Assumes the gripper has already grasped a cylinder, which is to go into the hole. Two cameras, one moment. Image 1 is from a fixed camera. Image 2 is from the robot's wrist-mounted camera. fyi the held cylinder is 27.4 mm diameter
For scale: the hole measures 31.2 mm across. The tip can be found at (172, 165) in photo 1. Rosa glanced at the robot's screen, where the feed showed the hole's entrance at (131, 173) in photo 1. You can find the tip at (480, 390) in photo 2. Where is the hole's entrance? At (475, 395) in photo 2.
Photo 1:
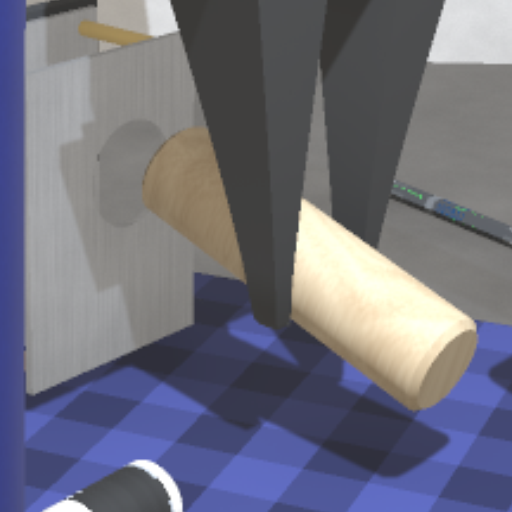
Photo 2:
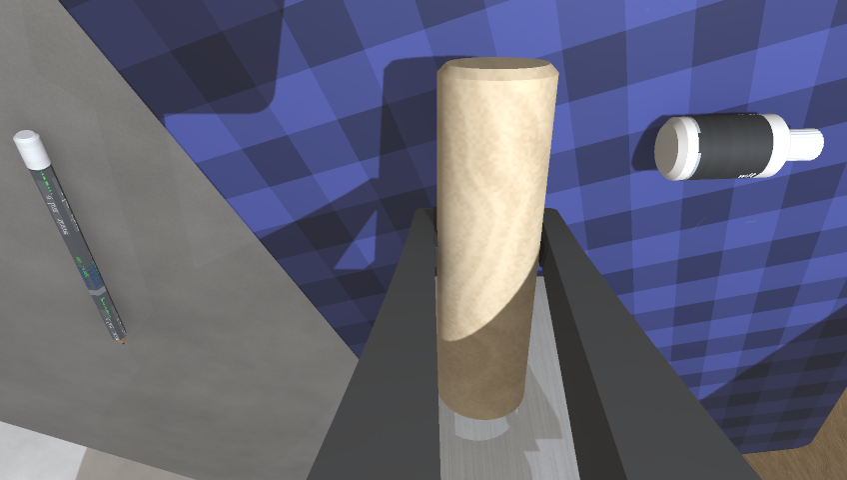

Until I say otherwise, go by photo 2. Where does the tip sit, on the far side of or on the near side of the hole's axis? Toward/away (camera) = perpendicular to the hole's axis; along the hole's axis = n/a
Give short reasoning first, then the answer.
Photo 2: tip at (480, 390), hole at (475, 395)
Photo 1: tip at (172, 165), hole at (131, 173)
Let g be the gap along the axis, d the offset away from photo 2's camera, and s the offset to the right in photo 2
s ≈ 1.3 mm
In photo 2 it looks 1.9 mm out along the axis: 0.45 g + 0.89 d - 0.01 s = 1.9
In photo 1 it looks 10.2 mm out along the axis: 0.75 g + 0.14 d - 0.65 s = 10.2
Solving: g = 15.8 mm, d = -5.8 mm
So: Near side
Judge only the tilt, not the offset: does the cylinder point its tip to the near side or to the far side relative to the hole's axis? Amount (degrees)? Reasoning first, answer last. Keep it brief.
Tip at (480, 390)
50 mm back along its center line: (487, 252)
If it were straight, that would be at (497, 294)
The difference has a component of 46.3 px to the far side
At about 2.94 px/mm, that's 46.3 / 2.94 = 15.7 mm
Its rear end leans asin(15.7 / 50) = 18° that way, so its tip points to the near side
So: 18° to the near side
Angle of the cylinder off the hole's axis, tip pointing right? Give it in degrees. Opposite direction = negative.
5
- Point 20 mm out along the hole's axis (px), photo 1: (183, 189)
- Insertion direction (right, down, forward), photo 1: [-0.75, -0.16, 0.65]
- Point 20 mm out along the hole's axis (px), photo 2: (479, 367)
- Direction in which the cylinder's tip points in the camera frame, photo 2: [0.01, 0.89, 0.45]
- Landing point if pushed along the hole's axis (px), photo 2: (476, 412)
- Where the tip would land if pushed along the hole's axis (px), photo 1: (131, 152)
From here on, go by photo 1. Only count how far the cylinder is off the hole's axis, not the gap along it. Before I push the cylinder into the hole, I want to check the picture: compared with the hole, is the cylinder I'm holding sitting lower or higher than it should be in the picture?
higher
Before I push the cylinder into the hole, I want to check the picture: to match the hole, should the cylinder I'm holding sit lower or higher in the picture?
lower
